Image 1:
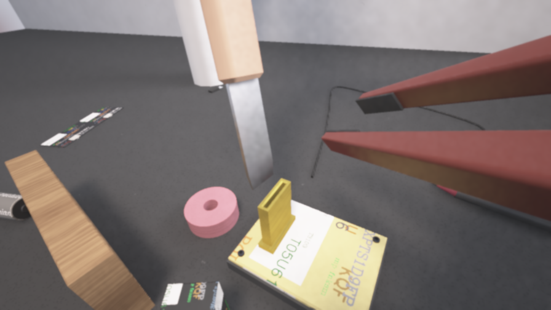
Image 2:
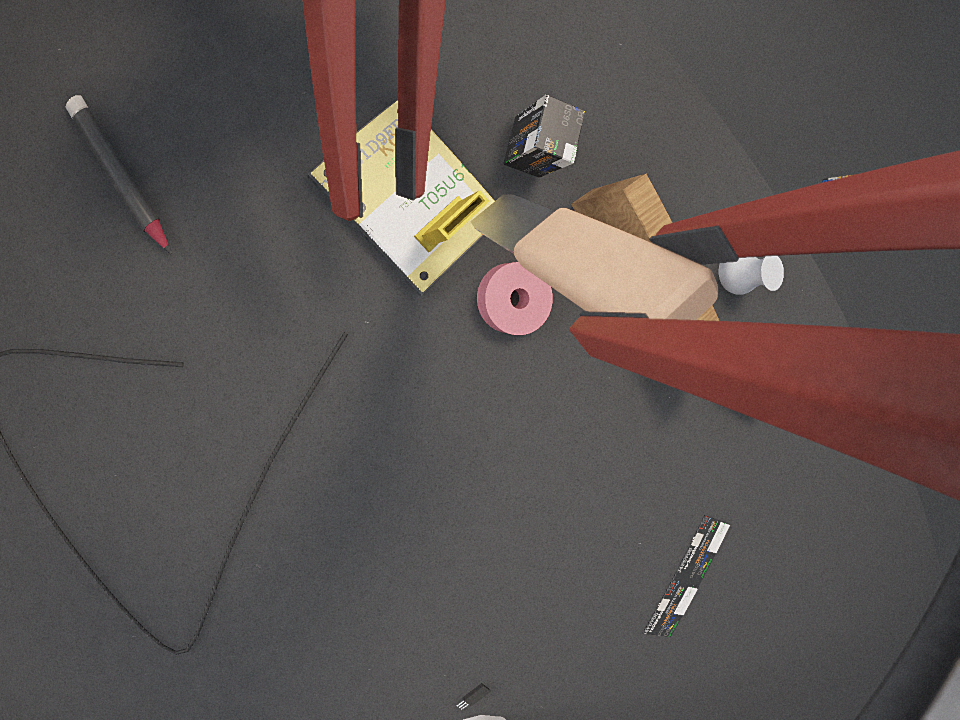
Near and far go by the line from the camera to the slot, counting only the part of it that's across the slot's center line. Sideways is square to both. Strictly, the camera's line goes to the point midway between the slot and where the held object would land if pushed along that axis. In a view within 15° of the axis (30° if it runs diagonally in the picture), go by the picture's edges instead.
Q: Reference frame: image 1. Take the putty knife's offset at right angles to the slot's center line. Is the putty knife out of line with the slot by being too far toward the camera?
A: Yes
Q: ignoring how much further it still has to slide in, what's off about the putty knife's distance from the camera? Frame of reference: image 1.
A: it's too close
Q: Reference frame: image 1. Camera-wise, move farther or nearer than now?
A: Farther
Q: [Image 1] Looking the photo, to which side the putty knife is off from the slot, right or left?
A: Left
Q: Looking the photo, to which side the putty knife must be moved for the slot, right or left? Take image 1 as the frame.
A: Right
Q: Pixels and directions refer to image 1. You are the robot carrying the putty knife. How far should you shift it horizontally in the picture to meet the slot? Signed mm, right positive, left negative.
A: +5.7 mm
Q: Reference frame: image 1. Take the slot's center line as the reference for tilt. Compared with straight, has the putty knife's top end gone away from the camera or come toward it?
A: Away
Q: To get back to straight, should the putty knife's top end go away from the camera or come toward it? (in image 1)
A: Toward
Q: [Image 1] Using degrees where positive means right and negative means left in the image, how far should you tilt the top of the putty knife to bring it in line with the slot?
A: 5°
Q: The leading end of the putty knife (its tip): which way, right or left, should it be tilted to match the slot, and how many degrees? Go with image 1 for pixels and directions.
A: Left, 5°
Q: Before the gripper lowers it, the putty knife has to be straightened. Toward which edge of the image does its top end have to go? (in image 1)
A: Right
